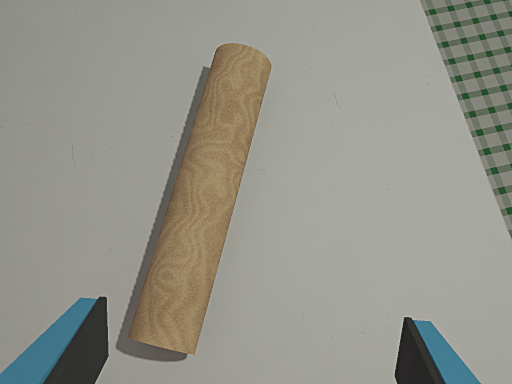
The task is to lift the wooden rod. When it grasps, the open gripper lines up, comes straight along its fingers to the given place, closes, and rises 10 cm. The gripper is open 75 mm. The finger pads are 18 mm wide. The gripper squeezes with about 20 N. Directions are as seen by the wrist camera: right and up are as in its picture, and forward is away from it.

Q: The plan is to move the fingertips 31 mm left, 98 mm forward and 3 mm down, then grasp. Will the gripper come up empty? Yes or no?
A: Yes

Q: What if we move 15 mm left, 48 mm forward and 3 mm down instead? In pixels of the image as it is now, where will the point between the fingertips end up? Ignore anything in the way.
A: [212, 306]

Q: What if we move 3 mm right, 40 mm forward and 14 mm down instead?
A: [263, 342]

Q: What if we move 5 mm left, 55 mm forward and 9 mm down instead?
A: [240, 319]

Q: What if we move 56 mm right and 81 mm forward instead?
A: [389, 281]

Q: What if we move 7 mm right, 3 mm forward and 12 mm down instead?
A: [278, 377]

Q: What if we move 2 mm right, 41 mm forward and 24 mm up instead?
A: [260, 229]
